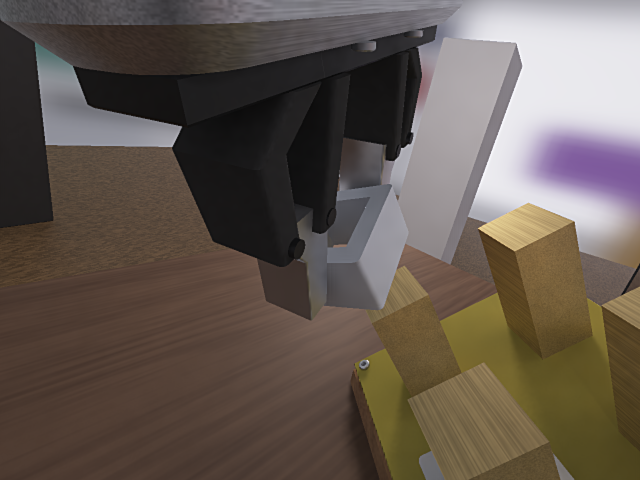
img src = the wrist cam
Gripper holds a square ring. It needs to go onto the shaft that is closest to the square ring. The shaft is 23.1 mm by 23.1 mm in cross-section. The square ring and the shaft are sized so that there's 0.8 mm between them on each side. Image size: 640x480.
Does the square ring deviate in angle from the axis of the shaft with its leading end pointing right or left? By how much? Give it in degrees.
0°
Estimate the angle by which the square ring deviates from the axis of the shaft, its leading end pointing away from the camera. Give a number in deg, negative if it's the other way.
9
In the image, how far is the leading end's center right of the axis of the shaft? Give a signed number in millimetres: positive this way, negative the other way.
-9.0
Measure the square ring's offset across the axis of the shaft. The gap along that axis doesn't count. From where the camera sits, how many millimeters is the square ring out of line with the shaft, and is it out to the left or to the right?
9.0 mm, to the left
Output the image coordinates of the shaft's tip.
(389, 292)
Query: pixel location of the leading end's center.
(350, 266)
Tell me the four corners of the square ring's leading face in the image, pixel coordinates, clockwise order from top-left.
(327, 235), (409, 230), (382, 311), (289, 303)
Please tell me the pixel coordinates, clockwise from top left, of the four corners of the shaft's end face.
(356, 290), (404, 265), (428, 294), (371, 323)
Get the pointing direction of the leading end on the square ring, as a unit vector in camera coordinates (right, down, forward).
[0.41, 0.73, 0.55]
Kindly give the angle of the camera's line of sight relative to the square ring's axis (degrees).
50°
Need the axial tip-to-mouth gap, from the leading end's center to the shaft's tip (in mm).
18.3 mm
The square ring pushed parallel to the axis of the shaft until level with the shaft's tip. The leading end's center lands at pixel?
(368, 301)
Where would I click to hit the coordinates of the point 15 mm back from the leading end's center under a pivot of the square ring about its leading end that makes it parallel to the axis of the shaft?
(333, 234)
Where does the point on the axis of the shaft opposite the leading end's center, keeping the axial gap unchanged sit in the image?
(371, 256)
